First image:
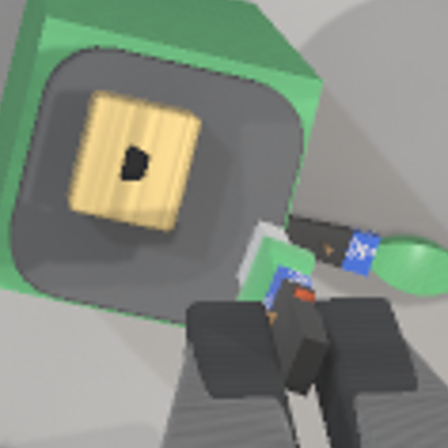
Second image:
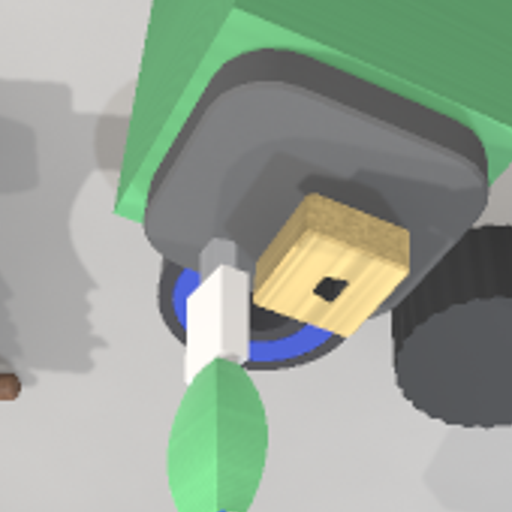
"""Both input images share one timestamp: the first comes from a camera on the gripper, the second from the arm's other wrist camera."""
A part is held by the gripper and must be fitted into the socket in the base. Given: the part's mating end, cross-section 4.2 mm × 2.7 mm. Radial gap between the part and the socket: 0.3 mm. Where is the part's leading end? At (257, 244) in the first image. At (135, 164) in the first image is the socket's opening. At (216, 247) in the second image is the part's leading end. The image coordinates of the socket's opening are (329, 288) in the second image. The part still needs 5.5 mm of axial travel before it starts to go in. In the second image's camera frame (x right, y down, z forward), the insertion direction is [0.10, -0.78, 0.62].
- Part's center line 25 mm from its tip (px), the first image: (273, 286)
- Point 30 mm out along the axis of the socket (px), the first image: (164, 212)
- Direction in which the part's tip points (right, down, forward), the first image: [0.05, 0.04, 1.00]
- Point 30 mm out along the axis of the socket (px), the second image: (315, 507)
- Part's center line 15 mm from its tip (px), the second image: (216, 362)
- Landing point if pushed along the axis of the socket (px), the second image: (221, 211)
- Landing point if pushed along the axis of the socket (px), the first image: (249, 234)
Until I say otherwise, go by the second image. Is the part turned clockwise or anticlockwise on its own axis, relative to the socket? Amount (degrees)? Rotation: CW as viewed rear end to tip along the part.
Hard to tell from this view: somewhere between 25 degrees clockwise and 3 degrees anticlockwise. A closer look or another angle would help.
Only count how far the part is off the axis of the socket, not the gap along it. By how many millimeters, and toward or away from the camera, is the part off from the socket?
11.9 mm toward the camera.
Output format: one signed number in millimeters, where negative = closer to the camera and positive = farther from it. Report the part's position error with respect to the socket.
-11.9
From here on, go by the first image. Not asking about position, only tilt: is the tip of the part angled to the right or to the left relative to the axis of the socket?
Right
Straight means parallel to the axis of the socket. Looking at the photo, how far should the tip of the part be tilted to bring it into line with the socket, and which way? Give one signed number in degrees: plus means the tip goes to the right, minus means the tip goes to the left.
-6°
